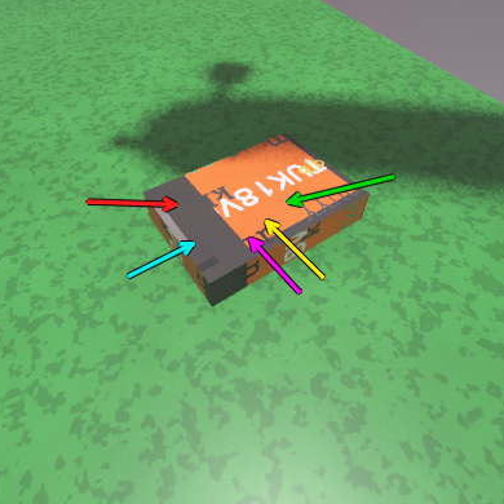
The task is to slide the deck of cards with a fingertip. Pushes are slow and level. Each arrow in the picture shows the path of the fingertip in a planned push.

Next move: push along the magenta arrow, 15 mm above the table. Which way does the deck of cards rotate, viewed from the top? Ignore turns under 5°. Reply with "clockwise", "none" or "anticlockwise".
clockwise
